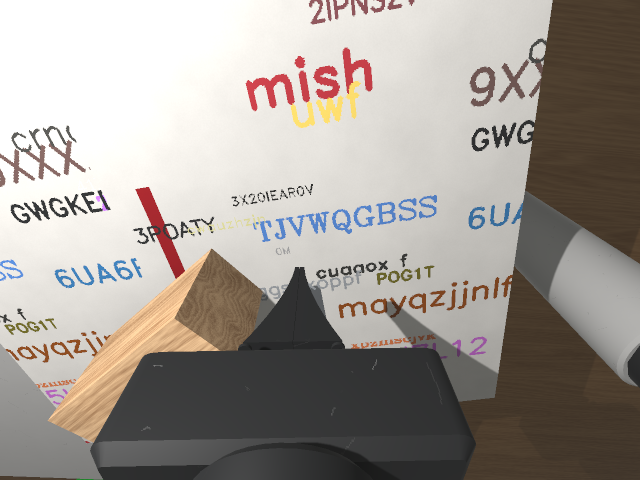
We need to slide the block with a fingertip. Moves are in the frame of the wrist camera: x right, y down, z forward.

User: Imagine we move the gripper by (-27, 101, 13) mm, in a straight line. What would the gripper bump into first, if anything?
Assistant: Nothing
